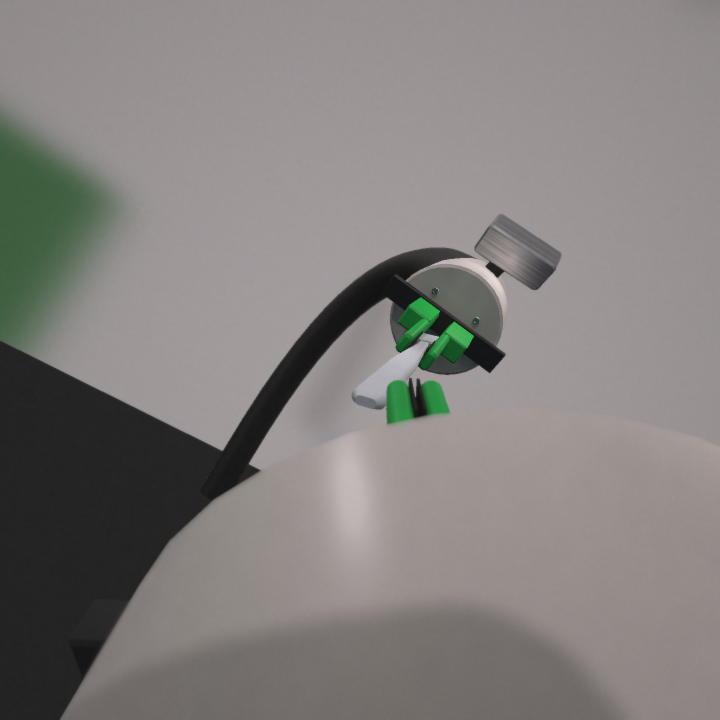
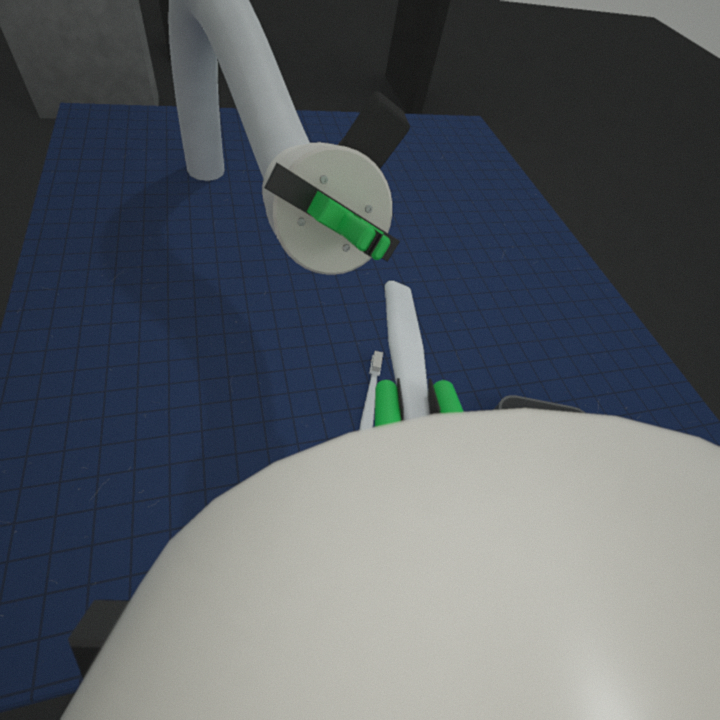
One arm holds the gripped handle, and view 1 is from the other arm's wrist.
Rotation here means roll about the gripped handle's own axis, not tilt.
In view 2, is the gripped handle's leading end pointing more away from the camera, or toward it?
Away

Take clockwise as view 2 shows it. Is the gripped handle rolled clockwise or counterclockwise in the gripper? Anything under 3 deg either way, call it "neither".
Clockwise
